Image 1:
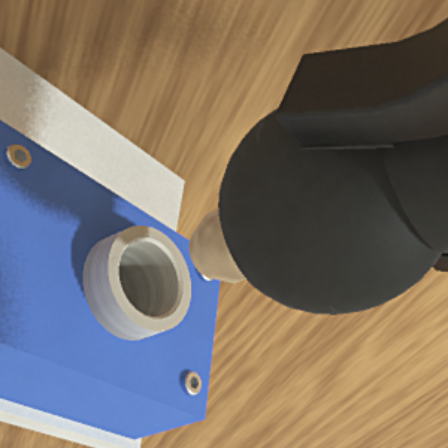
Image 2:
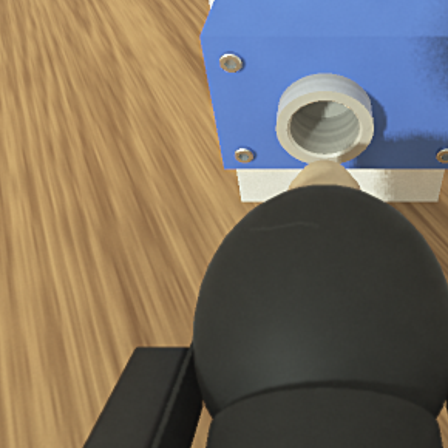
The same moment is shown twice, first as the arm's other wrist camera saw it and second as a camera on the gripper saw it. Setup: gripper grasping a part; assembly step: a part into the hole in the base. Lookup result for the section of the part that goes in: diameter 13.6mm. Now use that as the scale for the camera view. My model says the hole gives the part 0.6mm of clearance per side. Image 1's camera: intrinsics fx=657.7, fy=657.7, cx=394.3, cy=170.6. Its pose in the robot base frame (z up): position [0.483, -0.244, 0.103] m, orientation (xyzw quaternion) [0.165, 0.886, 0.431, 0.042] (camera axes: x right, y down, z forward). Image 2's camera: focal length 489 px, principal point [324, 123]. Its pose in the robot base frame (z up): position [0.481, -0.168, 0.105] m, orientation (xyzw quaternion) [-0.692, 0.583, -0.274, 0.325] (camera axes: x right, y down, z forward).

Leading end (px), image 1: [206, 253]
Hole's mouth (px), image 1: [152, 277]
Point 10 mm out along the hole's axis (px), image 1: [193, 261]
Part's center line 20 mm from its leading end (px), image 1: [297, 217]
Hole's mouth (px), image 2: [324, 130]
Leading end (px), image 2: [324, 177]
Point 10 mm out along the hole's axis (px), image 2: [324, 164]
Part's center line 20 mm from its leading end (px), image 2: [324, 268]
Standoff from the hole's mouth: 13 mm
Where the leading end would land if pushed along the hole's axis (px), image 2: [324, 132]
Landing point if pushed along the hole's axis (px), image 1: [153, 274]
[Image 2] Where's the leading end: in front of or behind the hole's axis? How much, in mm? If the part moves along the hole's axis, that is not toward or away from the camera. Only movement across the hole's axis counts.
Behind, 1 mm
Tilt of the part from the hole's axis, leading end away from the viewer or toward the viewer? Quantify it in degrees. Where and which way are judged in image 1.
0°
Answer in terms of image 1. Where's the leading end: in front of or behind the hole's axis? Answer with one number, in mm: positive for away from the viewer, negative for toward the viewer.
0
